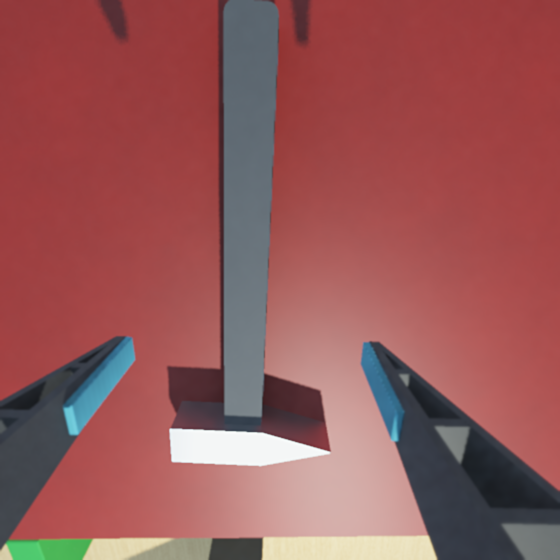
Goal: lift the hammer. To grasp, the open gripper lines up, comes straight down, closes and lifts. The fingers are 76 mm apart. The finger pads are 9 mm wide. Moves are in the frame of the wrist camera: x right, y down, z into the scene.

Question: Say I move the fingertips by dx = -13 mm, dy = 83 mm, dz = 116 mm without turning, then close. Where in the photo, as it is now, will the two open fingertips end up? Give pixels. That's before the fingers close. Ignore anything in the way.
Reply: (190, 433) and (300, 435)

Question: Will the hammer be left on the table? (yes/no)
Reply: yes
